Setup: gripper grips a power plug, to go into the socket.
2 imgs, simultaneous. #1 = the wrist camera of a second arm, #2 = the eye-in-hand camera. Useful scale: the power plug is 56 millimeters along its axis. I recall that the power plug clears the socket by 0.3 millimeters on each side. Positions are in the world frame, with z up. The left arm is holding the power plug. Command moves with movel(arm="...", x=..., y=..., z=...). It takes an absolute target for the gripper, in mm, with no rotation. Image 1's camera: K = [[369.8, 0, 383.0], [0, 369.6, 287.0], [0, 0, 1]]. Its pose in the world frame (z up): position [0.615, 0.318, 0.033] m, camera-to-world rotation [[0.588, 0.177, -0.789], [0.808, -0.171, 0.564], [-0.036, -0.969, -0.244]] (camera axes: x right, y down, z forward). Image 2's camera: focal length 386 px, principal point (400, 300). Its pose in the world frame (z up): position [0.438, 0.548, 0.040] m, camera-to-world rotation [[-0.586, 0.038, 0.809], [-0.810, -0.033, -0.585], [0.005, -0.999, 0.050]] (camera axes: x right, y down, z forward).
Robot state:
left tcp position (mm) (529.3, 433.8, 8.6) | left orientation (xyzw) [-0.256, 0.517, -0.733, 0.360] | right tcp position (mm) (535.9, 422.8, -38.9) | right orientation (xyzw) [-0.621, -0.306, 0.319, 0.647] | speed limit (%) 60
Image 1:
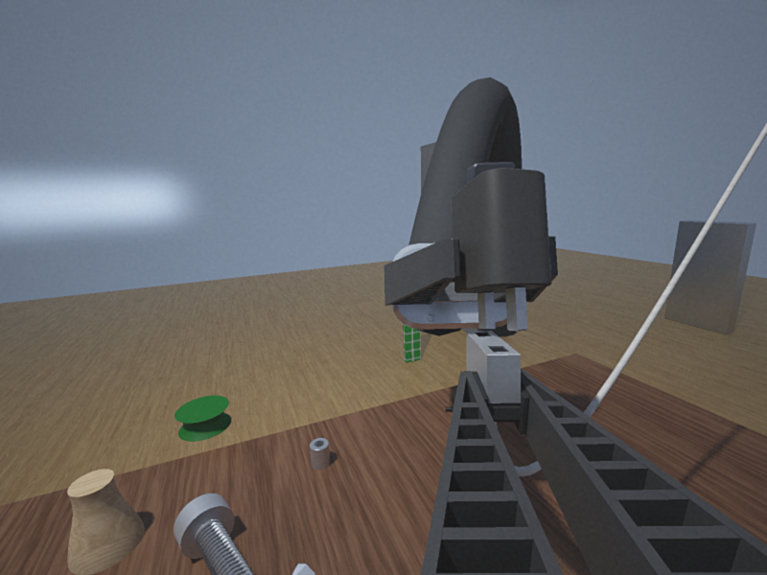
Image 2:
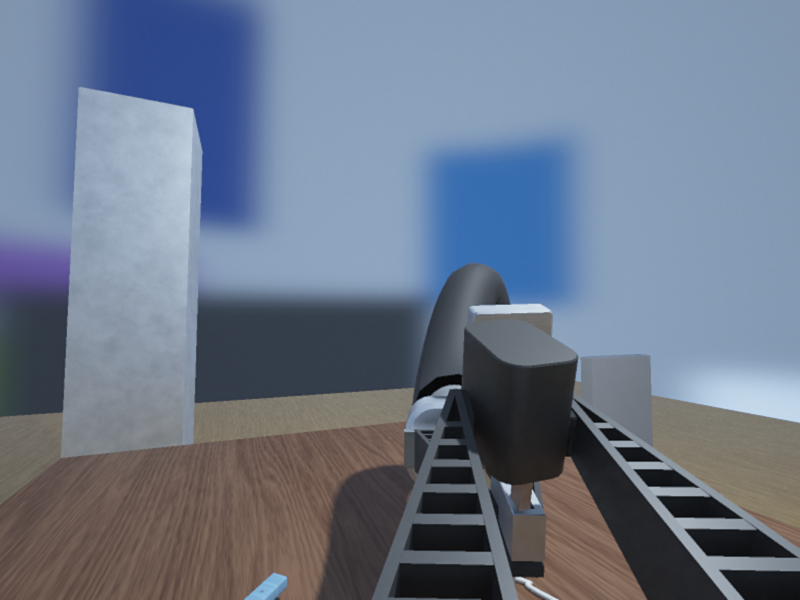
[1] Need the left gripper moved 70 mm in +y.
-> movel(arm="left", x=529.3, y=503.8, z=8.6)
